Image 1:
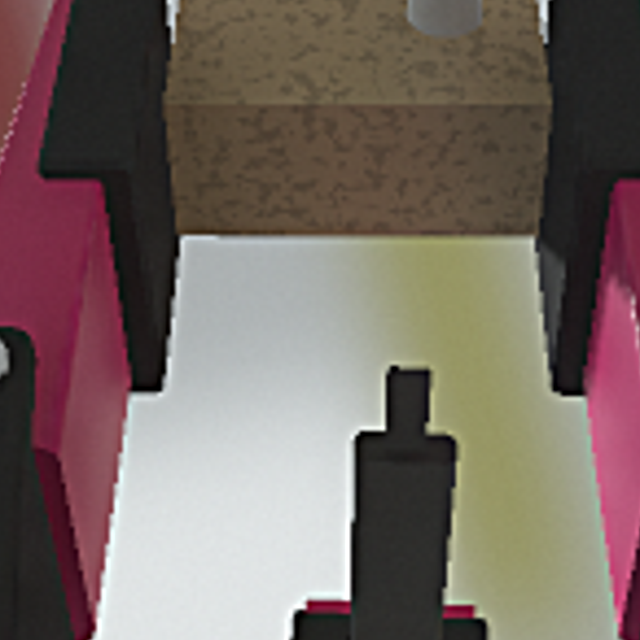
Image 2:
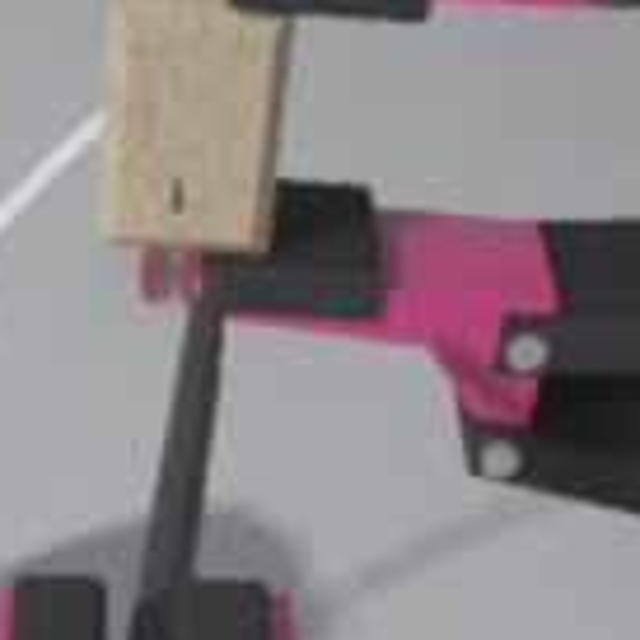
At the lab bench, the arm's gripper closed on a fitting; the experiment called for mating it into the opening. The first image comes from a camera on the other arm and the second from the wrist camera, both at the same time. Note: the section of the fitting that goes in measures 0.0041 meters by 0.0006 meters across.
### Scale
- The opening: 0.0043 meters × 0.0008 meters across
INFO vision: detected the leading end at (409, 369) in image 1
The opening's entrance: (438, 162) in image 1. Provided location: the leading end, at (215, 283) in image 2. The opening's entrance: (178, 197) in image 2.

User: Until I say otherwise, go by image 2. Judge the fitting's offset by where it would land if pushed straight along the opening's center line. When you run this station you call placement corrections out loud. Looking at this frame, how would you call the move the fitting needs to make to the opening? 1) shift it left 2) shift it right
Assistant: 1

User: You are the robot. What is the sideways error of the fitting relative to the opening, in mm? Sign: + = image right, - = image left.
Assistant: +3.8 mm

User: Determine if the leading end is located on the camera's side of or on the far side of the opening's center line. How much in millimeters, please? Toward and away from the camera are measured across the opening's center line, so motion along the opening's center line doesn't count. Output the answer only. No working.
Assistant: camera's side, 1.6 mm

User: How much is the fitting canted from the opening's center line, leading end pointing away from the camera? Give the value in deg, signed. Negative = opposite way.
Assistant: 1

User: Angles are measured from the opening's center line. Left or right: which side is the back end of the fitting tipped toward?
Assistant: Left

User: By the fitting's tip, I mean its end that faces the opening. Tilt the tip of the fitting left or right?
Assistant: Left

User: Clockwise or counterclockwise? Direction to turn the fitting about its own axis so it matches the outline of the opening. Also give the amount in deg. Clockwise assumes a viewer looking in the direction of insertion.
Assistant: Hard to tell from this view: probably between 21° clockwise and 9° counterclockwise. I'd look again from closer, or from another side.

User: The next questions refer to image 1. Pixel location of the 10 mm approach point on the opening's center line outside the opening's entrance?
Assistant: (434, 245)

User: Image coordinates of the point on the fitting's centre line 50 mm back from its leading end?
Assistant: (396, 619)

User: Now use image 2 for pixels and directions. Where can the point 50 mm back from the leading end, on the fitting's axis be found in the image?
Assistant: (167, 580)

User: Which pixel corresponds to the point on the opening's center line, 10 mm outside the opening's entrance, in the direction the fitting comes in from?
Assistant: (178, 239)

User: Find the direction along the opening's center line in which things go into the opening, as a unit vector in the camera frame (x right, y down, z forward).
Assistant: [0.02, -0.68, 0.73]

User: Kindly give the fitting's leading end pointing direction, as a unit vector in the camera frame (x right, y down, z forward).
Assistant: [0.12, -0.67, 0.74]

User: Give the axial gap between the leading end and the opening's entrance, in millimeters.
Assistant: 22.8 mm

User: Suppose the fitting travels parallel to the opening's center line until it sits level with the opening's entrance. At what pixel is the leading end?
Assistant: (211, 182)

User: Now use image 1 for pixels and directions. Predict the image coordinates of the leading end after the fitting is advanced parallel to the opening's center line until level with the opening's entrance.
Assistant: (415, 192)
